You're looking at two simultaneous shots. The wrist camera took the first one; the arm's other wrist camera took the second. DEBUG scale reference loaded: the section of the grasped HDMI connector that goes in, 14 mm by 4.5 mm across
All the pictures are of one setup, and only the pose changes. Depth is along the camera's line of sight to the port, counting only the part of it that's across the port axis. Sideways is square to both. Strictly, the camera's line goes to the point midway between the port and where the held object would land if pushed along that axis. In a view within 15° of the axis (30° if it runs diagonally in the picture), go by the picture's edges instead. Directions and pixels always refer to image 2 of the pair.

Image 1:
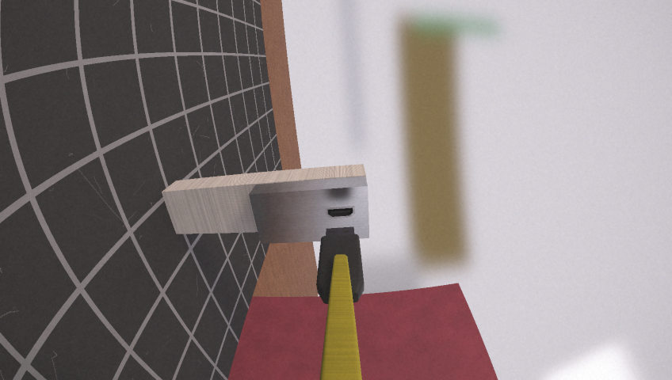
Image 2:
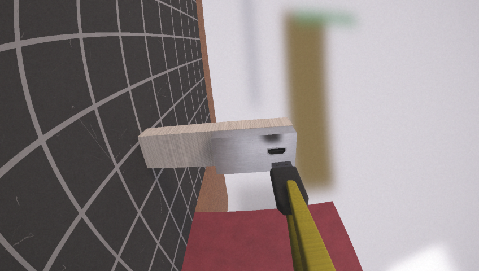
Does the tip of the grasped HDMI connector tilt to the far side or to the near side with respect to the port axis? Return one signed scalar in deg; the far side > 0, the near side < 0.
0
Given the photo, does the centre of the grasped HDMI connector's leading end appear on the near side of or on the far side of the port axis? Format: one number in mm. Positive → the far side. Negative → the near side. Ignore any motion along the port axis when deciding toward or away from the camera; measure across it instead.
0
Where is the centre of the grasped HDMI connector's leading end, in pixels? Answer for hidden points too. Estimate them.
(280, 164)
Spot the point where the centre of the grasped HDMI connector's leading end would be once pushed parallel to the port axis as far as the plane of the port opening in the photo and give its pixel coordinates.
(276, 151)

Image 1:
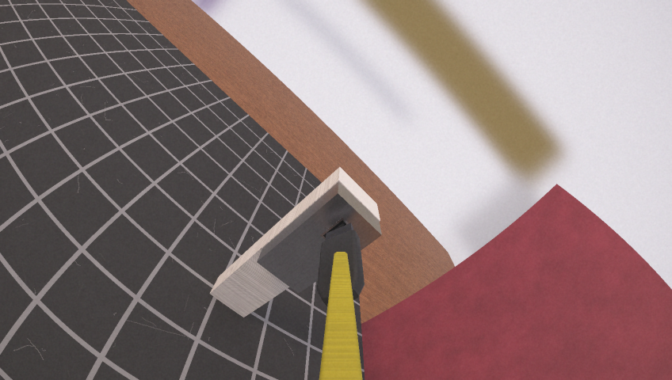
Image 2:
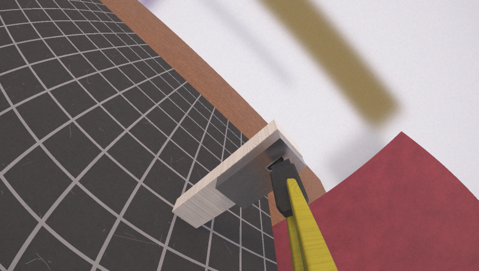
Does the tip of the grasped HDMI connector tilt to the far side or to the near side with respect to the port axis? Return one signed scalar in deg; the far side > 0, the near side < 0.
0
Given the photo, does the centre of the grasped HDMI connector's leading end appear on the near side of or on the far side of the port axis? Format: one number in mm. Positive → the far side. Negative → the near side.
-3
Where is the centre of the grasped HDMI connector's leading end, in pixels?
(280, 164)
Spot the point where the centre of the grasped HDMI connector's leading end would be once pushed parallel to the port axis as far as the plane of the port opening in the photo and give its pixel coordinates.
(279, 160)

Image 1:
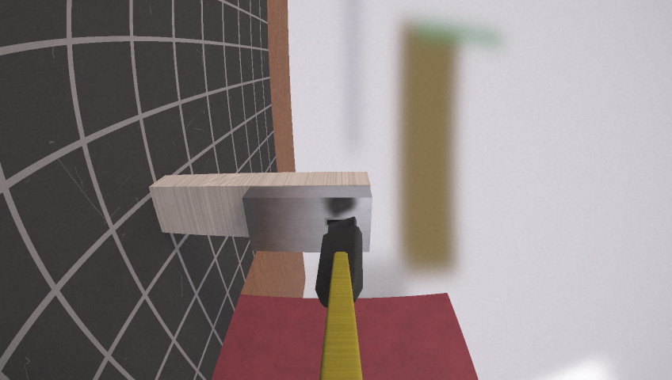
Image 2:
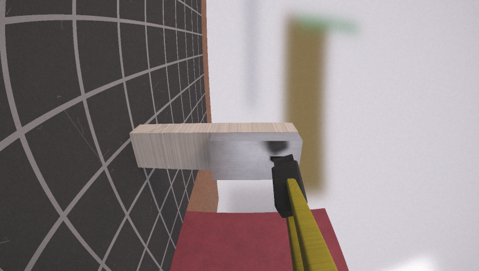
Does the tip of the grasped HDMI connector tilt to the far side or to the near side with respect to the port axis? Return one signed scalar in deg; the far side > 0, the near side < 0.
-7
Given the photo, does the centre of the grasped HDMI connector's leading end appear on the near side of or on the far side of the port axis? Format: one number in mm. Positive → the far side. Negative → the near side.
-3
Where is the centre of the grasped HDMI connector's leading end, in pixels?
(283, 158)
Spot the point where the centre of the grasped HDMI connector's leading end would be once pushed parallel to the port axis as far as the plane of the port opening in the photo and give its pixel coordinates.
(281, 154)
